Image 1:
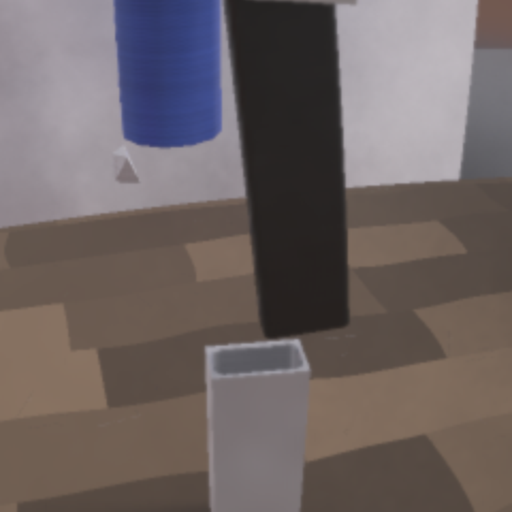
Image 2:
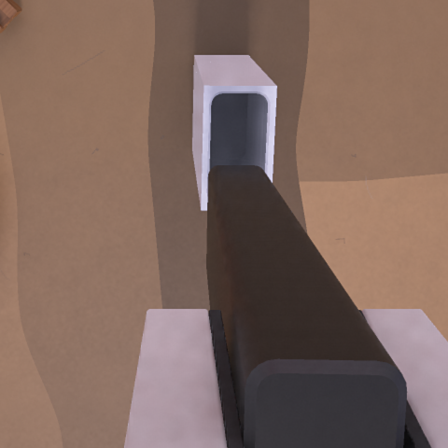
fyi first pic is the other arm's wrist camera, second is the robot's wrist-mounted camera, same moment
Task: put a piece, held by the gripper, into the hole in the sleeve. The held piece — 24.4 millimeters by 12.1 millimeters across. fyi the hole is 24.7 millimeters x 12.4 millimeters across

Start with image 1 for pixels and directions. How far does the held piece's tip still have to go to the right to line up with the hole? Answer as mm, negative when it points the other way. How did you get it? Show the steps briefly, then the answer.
Leading end at [304, 322], hole at [256, 358]
Gap along the axis ≈ 11.6 mm
Pushed straight in, it lands at [302, 356]
Its miss has a component of 45.4 px to the right
Scale that way ≈ 3.47 px/mm
Offset = 45.4 / 3.47 = 13.1 mm
So: -13.1
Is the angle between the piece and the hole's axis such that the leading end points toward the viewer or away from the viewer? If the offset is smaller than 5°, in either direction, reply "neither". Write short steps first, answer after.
Leading end at [304, 322]
50 mm back along its center line: [292, 158]
If it were straight, that would be at [311, 154]
The difference has a component of 3.2 px toward the viewer
At about 1.41 px/mm, that's 3.2 / 1.41 = 2.3 mm
Its rear end leans asin(2.3 / 50) = 3° that way, so its leading end points away from the viewer
So: neither
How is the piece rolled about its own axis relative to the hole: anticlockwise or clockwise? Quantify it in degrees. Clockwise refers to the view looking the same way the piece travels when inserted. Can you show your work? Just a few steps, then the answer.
Across its leading end, its midline runs from [264, 329] to [343, 316]
Matched to the hole, that would run from [264, 329] to [343, 316]
So it's rolled about 0°
So: 0°
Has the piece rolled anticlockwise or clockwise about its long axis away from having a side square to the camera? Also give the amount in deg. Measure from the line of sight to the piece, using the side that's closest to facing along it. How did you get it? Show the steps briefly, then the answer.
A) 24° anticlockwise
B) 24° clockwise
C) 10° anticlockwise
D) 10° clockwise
Across its leading end, its midline runs from [264, 329] to [343, 316]
Square to the camera, that would run from [263, 325] to [344, 320]
So it's rolled about 10° anticlockwise
So: C
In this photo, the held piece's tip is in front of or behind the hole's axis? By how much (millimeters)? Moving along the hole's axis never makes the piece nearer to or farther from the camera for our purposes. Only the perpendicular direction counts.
1.7 mm behind
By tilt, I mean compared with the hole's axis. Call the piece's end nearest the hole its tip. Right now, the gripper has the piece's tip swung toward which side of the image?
Right
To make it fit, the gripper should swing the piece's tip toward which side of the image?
Left
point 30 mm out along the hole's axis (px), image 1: [257, 266]
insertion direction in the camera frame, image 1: [0.03, 0.80, 0.60]
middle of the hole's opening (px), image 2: [238, 149]
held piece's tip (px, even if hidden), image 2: [235, 221]
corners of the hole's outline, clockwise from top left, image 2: [211, 93], [268, 93], [263, 203], [208, 203]
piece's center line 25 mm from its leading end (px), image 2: [243, 247]
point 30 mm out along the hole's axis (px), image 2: [251, 182]
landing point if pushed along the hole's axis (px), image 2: [231, 206]
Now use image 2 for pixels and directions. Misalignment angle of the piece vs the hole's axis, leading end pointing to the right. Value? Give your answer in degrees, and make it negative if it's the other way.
1
